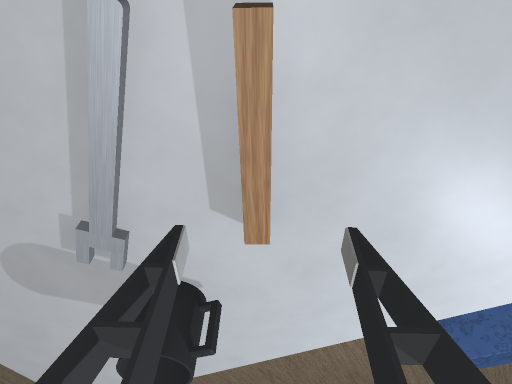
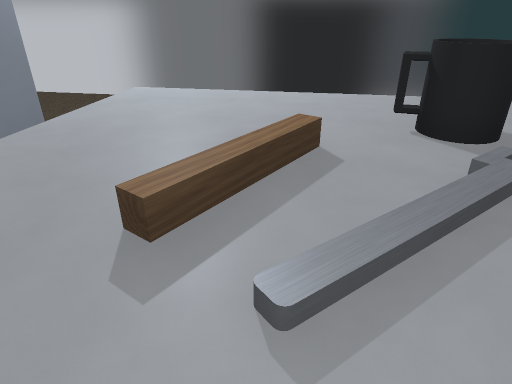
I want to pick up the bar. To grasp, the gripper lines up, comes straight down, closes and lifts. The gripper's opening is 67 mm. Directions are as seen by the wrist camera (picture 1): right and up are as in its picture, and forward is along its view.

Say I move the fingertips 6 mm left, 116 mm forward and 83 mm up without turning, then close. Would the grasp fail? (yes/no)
no

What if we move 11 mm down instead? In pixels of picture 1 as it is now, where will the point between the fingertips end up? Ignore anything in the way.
(264, 263)

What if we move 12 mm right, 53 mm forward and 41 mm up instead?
(282, 157)
